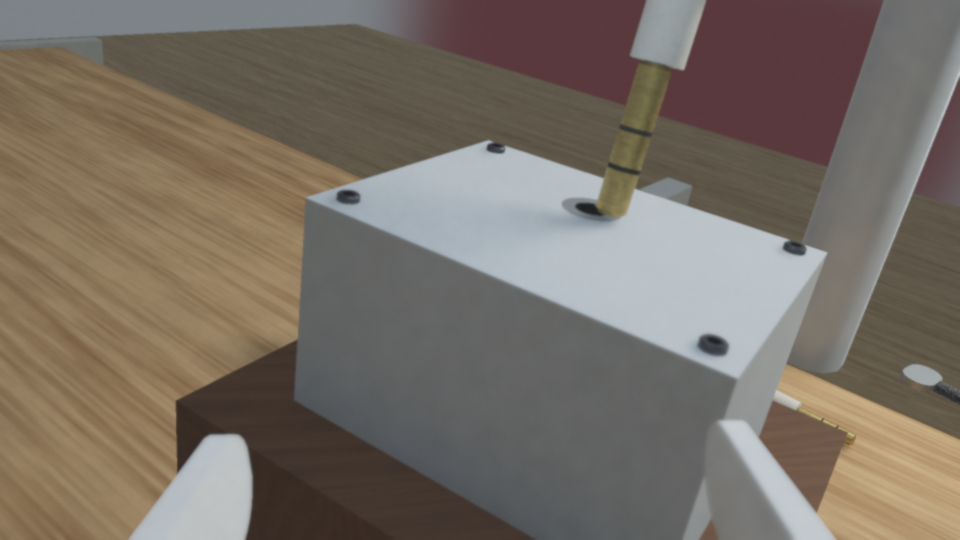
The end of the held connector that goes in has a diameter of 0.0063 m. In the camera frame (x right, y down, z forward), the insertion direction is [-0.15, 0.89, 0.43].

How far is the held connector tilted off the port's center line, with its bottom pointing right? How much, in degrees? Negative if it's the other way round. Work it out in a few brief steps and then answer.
Bottom at [609, 214]
30 mm back along its center line: [656, 62]
If it were straight, that would be at [645, 62]
The difference has a component of 11.5 px right
At about 5.47 px/mm, that's 11.5 / 5.47 = 2.1 mm
Its back end leans asin(2.1 / 30) = 4° that way, so its bottom points left
Final answer: -4
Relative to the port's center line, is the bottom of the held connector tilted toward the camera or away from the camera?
toward
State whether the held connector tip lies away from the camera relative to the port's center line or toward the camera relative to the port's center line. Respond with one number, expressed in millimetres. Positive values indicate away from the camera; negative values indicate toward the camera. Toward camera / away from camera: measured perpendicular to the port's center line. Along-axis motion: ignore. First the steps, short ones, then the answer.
Bottom at [609, 214], port at [591, 209]
Gap along the axis ≈ 1.4 mm
Pushed straight in, it lands at [608, 220]
Its miss has a component of 8.0 px toward the camera
Scale that way ≈ 1.7 px/mm
Offset = 8.0 / 1.7 = 4.7 mm
Final answer: -4.7
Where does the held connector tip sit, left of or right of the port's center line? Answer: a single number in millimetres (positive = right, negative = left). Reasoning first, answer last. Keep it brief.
Bottom at [609, 214], port at [591, 209]
Gap along the axis ≈ 1.4 mm
Pushed straight in, it lands at [608, 220]
Its miss has a component of 18.6 px right
Scale that way ≈ 5.0 px/mm
Offset = 18.6 / 5.0 = 3.7 mm
Final answer: 3.7
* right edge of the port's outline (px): [608, 212]
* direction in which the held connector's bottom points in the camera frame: [-0.25, 0.93, 0.27]
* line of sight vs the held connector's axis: 81°
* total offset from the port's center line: 6.0 mm
